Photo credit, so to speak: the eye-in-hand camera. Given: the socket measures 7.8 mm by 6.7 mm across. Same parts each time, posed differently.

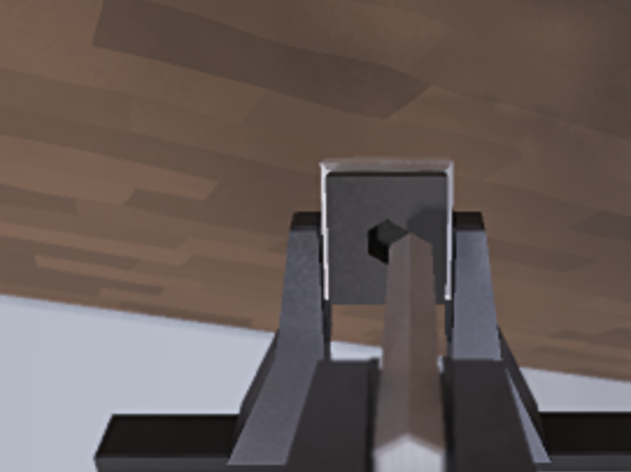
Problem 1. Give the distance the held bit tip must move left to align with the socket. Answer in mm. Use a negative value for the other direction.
3.7
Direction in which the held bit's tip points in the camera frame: [0.02, -0.50, 0.87]

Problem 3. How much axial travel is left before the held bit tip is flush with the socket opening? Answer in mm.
Unclear from nearly end-on: probably 12 to 27 mm. A look from the side would settle it.

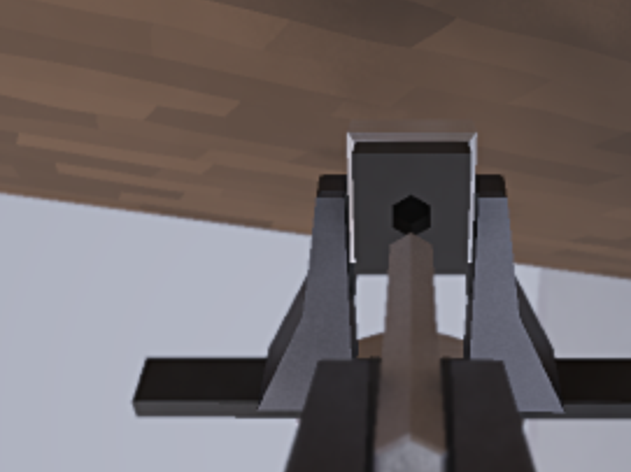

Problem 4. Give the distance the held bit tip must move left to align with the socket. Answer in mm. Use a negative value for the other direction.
0.0
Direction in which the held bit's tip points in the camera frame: [0.02, -0.50, 0.87]
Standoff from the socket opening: 21.3 mm

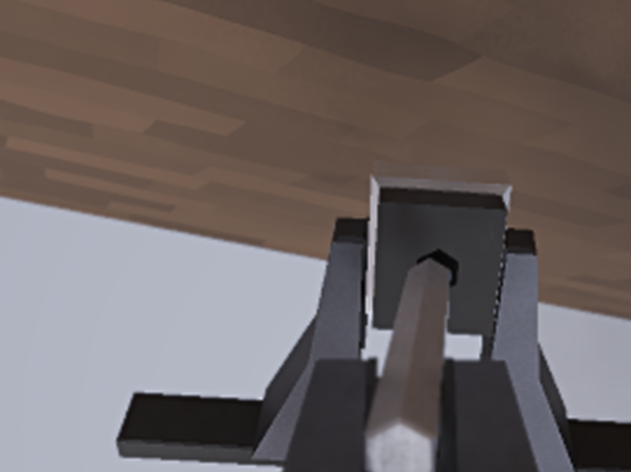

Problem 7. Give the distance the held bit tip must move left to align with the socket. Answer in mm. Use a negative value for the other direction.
-1.3
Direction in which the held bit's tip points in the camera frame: [0.08, -0.42, 0.91]
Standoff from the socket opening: 6.4 mm

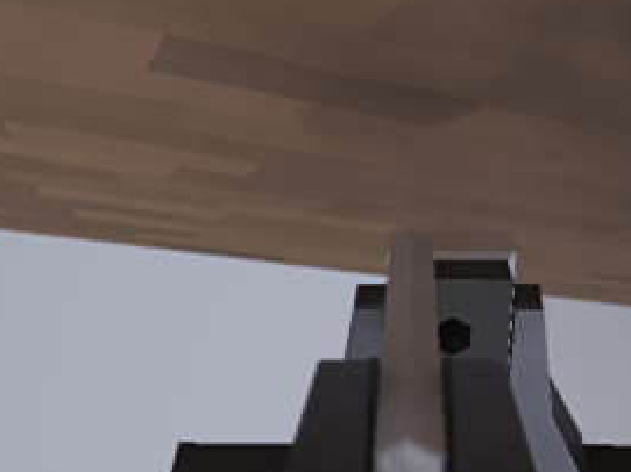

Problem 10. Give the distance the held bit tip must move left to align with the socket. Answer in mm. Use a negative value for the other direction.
-5.9
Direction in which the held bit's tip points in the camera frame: [0.02, -0.52, 0.86]
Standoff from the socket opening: 12.8 mm

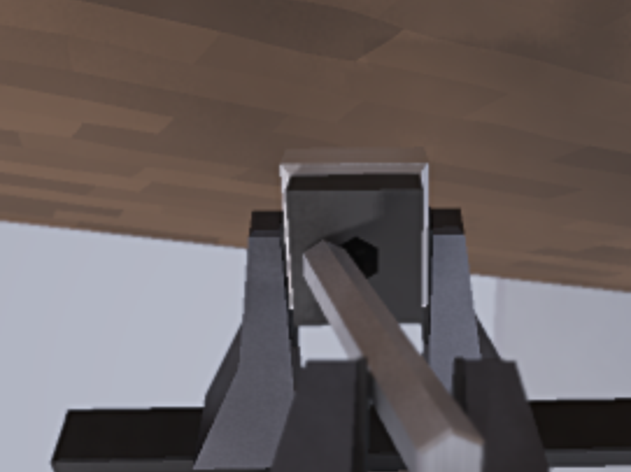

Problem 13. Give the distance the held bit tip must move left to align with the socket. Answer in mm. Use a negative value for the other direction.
-4.9
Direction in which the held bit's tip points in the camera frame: [-0.26, -0.47, 0.84]
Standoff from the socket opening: 0.8 mm

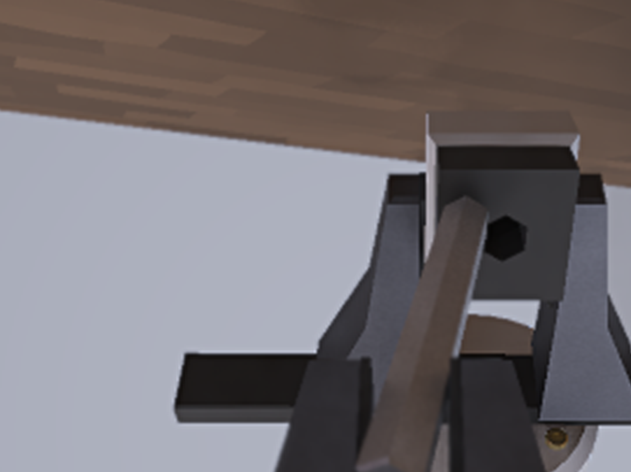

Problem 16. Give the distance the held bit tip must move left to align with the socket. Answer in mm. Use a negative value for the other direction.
-5.1
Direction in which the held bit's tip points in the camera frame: [0.18, -0.61, 0.77]
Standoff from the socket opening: 0.6 mm
